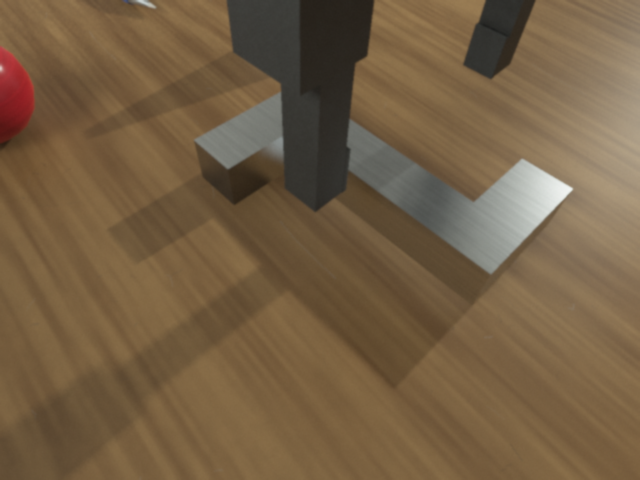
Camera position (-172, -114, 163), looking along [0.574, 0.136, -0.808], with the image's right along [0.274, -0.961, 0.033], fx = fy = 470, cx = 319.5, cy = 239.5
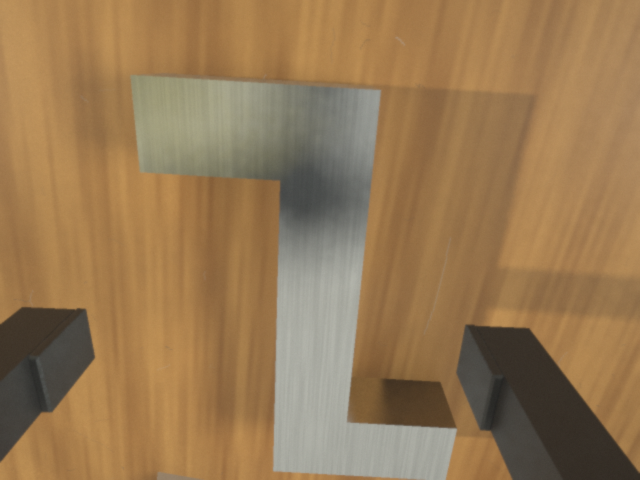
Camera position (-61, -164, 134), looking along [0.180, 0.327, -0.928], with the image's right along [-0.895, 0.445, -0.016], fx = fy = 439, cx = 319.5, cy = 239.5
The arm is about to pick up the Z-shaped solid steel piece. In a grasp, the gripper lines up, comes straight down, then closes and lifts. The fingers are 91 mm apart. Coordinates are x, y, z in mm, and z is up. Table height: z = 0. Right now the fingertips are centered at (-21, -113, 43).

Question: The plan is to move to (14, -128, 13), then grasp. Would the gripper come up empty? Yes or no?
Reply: Yes

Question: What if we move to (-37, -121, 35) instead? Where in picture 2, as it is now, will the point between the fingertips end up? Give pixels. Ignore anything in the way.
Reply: (316, 272)

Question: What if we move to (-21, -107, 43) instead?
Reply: (286, 357)
